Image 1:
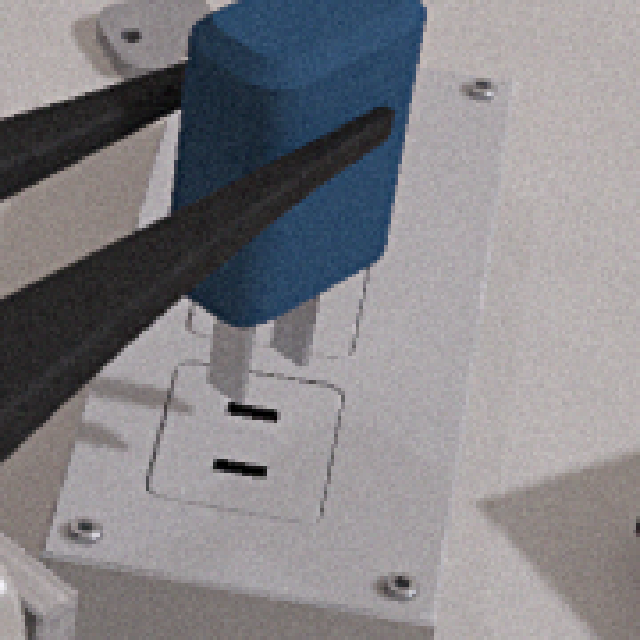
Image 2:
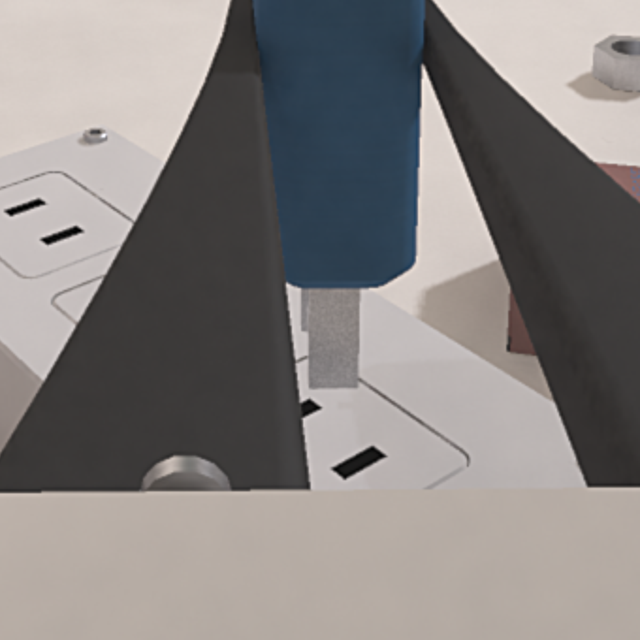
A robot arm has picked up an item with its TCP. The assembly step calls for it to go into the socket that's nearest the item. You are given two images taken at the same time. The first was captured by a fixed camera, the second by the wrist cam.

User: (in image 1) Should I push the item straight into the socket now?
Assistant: No. Roll the item 37 degrees anticlockwise, as seen from its top. Then slide it straight in.

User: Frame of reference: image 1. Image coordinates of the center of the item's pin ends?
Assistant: [257, 375]

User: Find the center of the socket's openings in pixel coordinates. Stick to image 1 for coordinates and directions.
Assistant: [246, 440]

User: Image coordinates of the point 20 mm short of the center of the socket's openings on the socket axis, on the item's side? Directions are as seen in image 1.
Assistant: [261, 333]

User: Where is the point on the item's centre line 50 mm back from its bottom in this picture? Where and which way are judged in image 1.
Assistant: [300, 83]

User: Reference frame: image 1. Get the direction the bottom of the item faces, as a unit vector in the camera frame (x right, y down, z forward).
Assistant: [-0.02, 0.73, 0.68]

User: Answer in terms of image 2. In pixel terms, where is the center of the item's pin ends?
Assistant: [328, 357]

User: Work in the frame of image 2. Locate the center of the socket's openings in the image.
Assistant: [326, 437]

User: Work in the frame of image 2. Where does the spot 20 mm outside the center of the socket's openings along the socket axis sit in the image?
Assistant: [327, 307]

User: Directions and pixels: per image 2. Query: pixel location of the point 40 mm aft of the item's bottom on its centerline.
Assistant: [331, 78]

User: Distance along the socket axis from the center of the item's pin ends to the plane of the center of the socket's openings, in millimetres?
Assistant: 12 mm

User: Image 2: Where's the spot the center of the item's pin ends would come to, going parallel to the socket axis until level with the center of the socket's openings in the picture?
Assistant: [327, 436]

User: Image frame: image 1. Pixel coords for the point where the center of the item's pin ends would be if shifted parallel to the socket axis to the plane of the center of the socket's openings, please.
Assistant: [248, 440]
